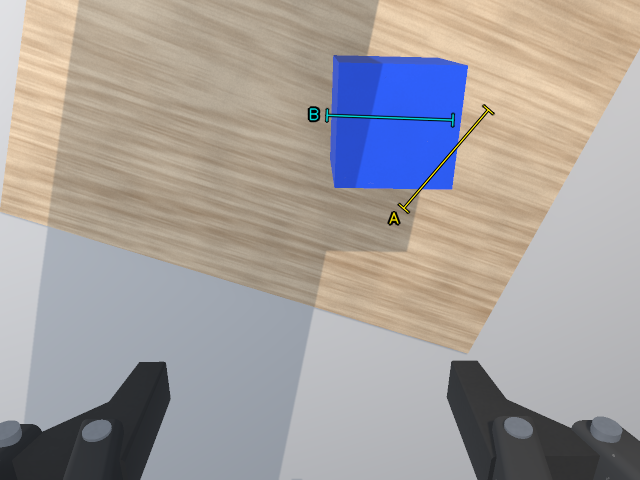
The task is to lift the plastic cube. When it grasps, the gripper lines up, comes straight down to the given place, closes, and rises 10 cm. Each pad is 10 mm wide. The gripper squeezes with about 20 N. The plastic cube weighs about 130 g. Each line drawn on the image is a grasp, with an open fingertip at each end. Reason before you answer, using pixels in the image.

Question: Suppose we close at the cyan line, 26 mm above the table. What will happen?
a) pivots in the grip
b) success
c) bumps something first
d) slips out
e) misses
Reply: Open fingertips: (327, 115) and (452, 120)
Way in: clear.
The fingers overlap it by 27 mm from their tips.
Width at the pads: 53 mm
Once gripped, the pads press on it head-on.
Weight: about 130 g
Center of mass: (389, 118), 0 mm horizontally from the middle of where it's gripped
The pads can hold that.
Answer: b
